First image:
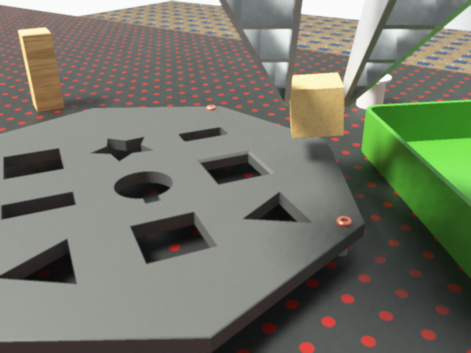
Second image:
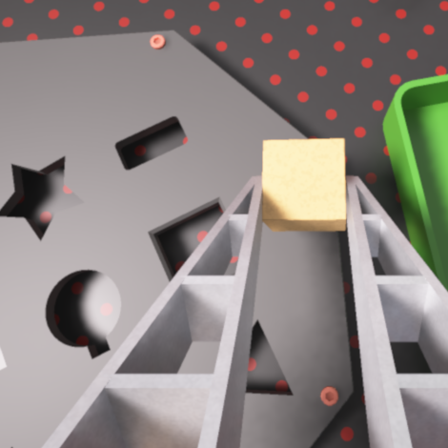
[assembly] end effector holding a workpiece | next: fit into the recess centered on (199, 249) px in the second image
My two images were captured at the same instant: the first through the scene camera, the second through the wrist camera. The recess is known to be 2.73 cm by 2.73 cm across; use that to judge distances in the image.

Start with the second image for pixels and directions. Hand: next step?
Swing the workpiece's tail end 4 deg right, pivoting on its leading end. Turn it 27 deg counterclockwise, as seen from its tail end. Move the workpiece 40.7 mm left and 17.4 mm down in the image. Then slide it straight in.
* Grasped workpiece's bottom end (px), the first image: (315, 128)
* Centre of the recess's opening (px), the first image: (234, 166)
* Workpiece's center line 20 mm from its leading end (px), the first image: (315, 90)
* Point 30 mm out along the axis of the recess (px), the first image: (234, 109)
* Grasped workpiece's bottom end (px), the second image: (308, 195)
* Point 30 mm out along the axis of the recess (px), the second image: (179, 240)
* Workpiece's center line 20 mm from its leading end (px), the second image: (304, 182)
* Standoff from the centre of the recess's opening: 14.3 mm
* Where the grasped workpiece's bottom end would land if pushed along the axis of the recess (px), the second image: (308, 203)
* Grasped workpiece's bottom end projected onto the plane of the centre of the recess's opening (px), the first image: (313, 153)

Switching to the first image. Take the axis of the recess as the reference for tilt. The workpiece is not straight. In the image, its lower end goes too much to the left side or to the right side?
right
